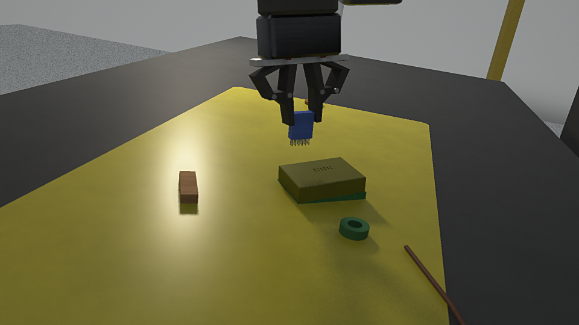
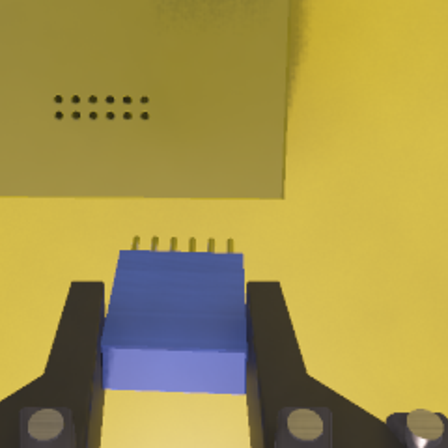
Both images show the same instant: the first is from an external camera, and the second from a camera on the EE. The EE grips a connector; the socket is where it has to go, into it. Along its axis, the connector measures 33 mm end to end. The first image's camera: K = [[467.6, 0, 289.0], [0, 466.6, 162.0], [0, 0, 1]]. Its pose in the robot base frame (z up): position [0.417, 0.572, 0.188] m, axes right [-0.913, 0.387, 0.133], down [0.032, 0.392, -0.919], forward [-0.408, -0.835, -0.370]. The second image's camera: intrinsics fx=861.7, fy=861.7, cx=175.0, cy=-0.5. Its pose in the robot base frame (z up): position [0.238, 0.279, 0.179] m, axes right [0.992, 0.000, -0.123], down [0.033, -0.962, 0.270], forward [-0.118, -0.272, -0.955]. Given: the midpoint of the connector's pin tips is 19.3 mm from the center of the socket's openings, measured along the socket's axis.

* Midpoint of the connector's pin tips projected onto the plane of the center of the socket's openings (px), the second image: x=184, y=197
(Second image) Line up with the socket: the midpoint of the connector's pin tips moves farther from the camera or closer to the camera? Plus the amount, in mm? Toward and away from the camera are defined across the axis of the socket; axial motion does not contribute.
Closer, 18.0 mm
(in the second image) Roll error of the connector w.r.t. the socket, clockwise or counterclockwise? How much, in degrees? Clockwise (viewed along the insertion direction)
0°
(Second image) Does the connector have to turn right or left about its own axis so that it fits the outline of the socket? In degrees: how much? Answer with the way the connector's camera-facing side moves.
0°
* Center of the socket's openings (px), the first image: x=323, y=168
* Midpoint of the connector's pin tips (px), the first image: x=299, y=144
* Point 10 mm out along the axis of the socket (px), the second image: x=96, y=128
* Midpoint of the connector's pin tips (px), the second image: x=183, y=248
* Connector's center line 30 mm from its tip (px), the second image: x=174, y=357
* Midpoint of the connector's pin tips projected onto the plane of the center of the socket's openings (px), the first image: x=298, y=162
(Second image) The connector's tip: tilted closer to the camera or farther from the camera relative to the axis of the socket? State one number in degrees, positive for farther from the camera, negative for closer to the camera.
-1
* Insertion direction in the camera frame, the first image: [-0.04, 0.91, 0.41]
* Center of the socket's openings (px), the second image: x=101, y=107
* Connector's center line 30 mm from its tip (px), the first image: x=301, y=115
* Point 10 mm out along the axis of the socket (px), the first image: x=323, y=159
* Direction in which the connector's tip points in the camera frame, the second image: [0.05, -0.28, 0.96]
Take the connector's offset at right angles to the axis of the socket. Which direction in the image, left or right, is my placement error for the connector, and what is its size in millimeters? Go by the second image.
Right, 19.0 mm
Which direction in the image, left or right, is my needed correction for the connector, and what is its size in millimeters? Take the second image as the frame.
Left, 19.0 mm
